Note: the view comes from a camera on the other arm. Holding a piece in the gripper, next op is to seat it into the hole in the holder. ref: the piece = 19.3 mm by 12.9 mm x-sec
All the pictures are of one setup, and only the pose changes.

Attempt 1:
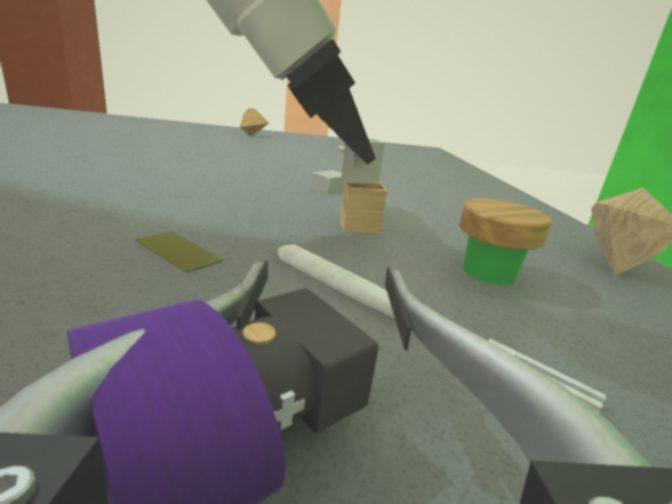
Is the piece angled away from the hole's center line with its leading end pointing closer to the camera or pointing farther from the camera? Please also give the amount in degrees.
0°
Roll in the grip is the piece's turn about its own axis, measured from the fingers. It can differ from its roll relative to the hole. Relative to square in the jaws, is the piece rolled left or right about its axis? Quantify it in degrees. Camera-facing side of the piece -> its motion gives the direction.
17° right
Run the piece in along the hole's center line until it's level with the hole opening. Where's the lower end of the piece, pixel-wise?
[359, 185]
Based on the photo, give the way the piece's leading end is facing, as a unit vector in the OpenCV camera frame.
[-0.11, 0.91, 0.40]

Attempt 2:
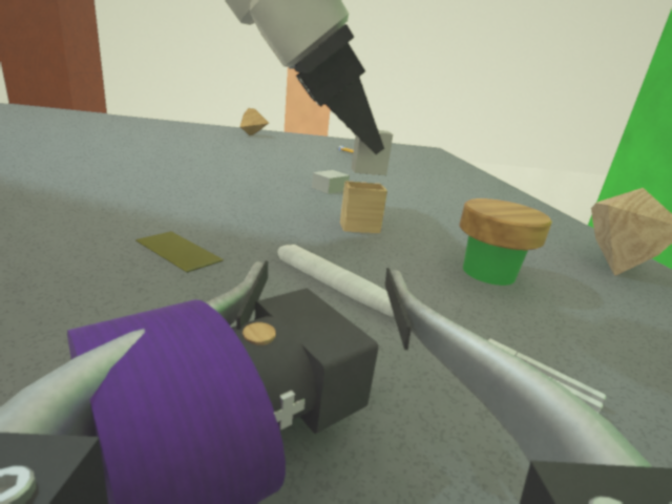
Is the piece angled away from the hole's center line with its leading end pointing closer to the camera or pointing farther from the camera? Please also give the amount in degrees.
0°
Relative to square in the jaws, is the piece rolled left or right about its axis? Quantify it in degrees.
0°
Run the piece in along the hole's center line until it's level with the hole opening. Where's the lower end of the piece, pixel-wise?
[366, 185]
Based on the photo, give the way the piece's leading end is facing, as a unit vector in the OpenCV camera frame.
[-0.11, 0.91, 0.40]

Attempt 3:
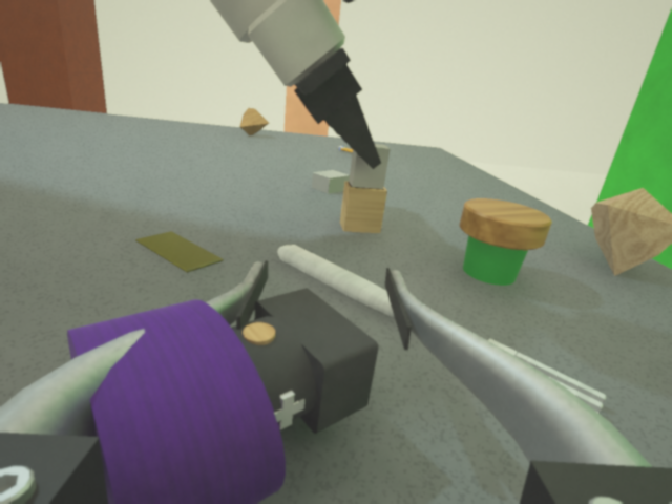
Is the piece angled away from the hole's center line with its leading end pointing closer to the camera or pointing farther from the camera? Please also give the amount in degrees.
0°
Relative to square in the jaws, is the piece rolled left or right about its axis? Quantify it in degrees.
0°
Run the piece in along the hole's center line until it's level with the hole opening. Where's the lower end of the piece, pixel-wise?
[365, 185]
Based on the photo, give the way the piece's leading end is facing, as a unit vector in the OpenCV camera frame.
[-0.11, 0.91, 0.40]

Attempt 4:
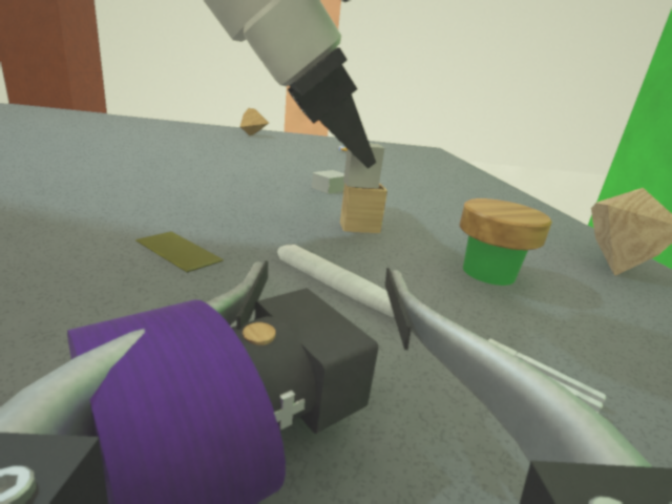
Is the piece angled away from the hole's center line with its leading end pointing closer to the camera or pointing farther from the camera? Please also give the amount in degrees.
0°
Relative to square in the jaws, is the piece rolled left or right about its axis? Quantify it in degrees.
0°
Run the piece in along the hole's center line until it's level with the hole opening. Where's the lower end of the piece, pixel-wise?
[360, 185]
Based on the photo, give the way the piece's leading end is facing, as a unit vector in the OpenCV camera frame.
[-0.11, 0.91, 0.40]

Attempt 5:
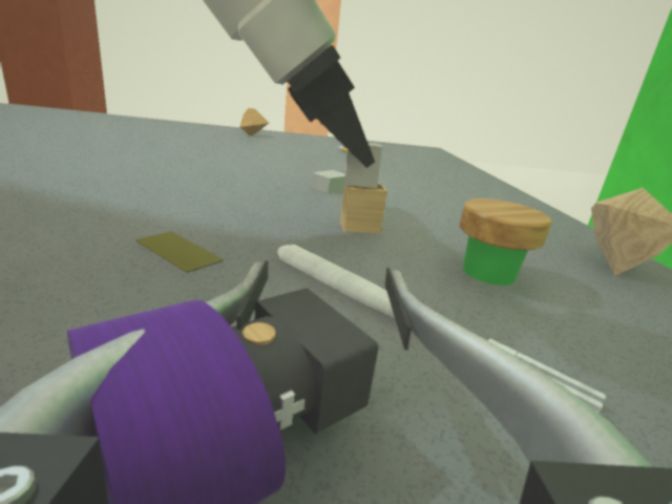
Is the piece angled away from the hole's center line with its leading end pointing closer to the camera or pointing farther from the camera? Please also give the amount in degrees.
2° closer
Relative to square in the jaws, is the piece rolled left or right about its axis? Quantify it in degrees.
8° left
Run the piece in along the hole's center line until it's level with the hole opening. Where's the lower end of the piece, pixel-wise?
[360, 185]
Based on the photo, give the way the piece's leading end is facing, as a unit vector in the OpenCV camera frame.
[-0.08, 0.93, 0.37]

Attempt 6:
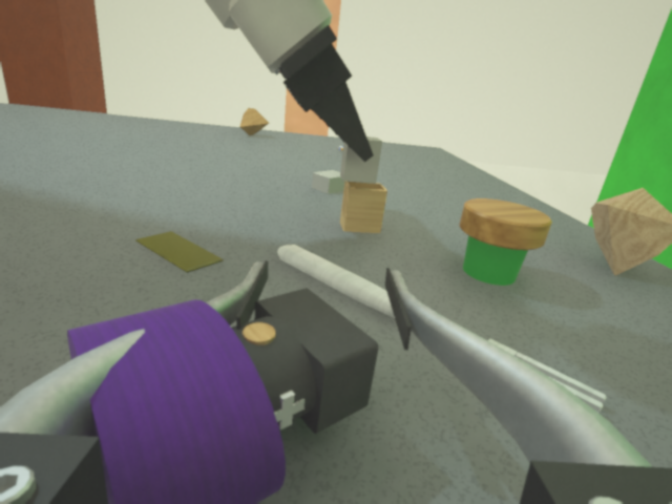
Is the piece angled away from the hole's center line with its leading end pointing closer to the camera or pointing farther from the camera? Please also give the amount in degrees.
0°
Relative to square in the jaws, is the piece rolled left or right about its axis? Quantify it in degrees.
0°
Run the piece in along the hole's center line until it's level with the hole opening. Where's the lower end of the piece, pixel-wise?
[356, 187]
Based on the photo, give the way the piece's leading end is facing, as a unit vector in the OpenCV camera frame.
[-0.11, 0.91, 0.40]

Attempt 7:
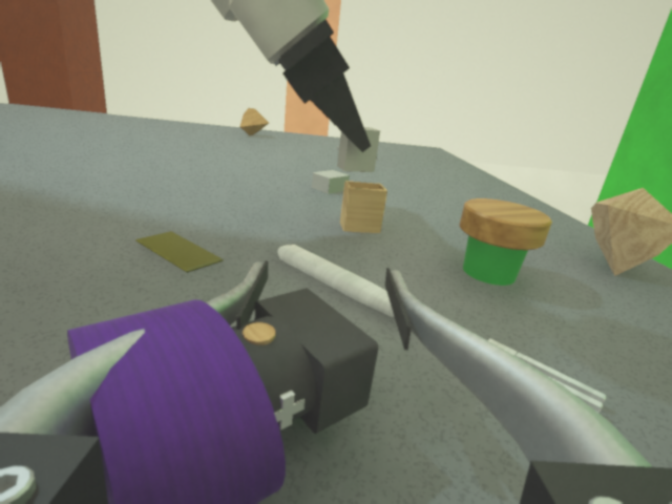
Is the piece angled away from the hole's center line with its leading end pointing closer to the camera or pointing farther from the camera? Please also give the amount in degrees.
0°
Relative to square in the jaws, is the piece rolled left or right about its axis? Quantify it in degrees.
11° right
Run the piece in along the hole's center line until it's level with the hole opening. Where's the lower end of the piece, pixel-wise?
[353, 184]
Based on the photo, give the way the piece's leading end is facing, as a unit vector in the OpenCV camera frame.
[-0.11, 0.91, 0.40]
